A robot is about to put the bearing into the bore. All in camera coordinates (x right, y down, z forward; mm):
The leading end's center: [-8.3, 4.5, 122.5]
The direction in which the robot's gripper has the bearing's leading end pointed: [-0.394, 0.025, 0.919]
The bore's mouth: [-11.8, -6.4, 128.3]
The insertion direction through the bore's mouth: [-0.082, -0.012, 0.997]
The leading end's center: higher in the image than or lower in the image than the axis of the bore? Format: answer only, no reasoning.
Lower
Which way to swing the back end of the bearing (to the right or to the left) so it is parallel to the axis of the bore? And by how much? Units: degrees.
Left, 19°
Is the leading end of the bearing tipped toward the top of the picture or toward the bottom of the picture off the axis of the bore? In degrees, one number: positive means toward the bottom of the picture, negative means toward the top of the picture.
+2
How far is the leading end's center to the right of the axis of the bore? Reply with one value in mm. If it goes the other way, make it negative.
+3
